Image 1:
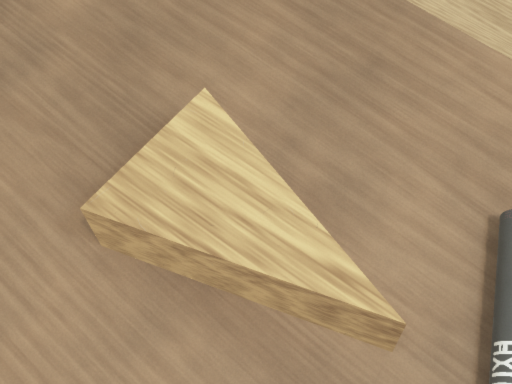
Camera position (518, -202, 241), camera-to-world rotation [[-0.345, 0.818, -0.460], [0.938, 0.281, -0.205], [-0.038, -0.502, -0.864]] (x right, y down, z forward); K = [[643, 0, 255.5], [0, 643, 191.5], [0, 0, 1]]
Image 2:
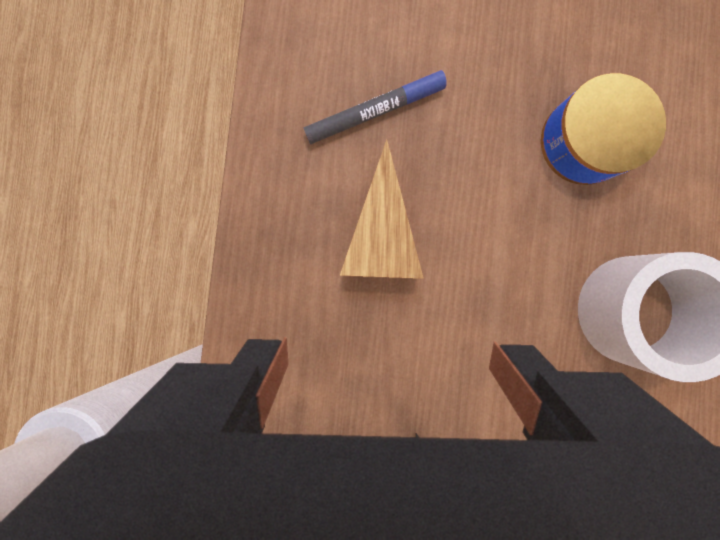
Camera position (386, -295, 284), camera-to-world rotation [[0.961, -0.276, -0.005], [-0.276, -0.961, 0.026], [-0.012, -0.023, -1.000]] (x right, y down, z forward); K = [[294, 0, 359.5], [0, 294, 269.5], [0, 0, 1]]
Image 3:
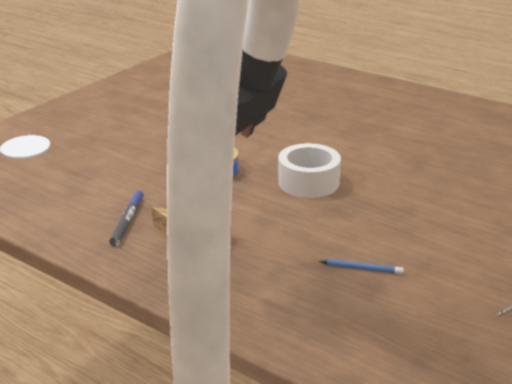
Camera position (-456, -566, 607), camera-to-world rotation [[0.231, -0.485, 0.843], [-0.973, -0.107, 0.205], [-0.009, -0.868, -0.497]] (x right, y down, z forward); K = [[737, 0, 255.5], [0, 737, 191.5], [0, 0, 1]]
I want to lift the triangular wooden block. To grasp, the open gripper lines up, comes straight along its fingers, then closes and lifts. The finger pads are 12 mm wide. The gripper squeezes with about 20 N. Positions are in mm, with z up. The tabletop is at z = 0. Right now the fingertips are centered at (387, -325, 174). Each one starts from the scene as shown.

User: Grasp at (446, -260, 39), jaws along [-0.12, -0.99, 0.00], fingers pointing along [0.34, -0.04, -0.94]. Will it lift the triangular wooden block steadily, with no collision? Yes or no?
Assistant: No

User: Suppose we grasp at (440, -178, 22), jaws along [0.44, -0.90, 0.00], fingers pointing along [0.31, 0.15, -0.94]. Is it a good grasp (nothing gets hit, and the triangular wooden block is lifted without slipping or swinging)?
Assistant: No

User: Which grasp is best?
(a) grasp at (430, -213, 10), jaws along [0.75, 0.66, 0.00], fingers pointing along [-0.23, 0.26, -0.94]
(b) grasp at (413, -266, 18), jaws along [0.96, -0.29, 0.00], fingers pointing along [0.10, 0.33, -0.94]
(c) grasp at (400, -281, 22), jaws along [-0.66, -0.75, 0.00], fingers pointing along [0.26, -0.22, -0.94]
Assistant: (b)

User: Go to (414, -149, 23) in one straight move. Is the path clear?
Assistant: Yes.

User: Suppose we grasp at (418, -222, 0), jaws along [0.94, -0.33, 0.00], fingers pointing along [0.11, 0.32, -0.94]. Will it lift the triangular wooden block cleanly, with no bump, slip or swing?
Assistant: No

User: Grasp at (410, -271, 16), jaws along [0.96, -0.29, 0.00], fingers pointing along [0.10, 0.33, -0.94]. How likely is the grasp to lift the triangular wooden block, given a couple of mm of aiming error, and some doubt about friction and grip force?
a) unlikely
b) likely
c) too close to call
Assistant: b
